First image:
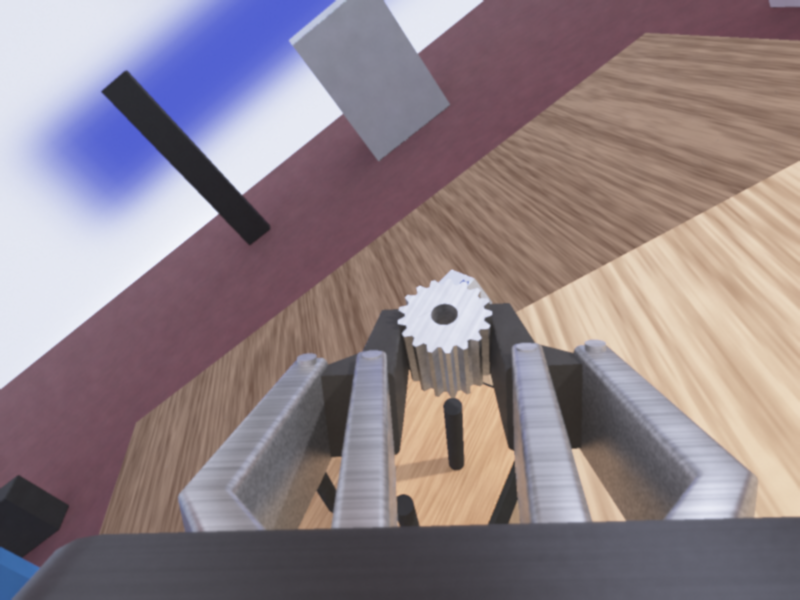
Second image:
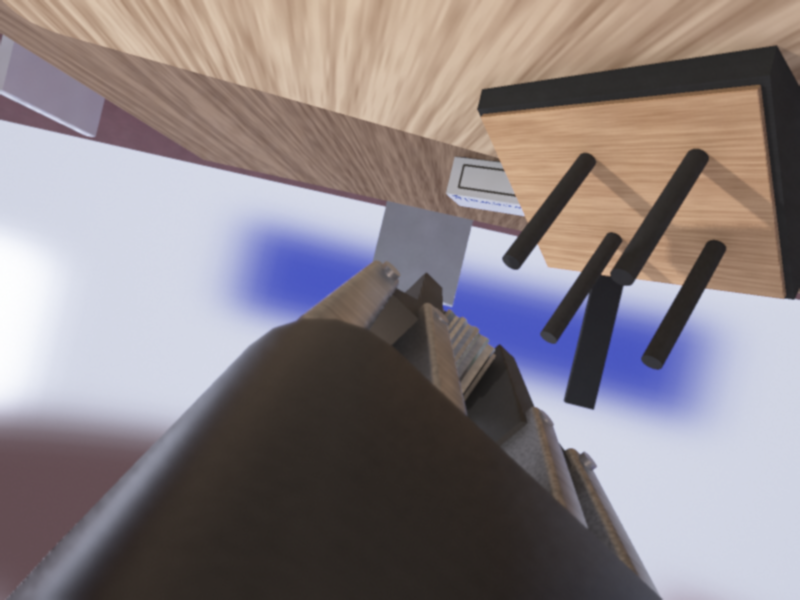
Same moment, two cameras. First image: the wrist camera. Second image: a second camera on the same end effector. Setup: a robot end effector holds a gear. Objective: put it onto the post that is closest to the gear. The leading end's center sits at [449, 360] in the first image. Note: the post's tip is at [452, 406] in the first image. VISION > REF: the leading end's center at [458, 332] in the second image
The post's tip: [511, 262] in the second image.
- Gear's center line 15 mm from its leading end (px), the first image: [446, 331]
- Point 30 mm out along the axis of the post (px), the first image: [449, 361]
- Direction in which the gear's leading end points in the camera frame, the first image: [0.13, 0.64, 0.76]
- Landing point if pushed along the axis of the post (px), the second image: [511, 262]
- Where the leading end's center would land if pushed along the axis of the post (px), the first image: [452, 406]
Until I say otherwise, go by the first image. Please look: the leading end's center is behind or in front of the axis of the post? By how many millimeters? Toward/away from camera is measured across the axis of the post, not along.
In front, 0.1 mm
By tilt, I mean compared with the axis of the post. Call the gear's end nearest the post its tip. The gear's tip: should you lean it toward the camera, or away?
away
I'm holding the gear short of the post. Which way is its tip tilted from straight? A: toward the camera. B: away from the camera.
A
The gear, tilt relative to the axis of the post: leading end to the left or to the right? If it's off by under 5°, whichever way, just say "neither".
neither
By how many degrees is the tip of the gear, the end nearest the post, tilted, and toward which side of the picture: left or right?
2° to the right
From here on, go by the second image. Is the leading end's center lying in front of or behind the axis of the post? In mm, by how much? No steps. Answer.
0.0 mm
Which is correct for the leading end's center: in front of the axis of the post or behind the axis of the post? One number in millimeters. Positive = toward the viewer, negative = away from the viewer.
0.0
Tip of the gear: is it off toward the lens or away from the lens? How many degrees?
Toward the lens, 3°
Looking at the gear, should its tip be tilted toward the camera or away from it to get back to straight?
away
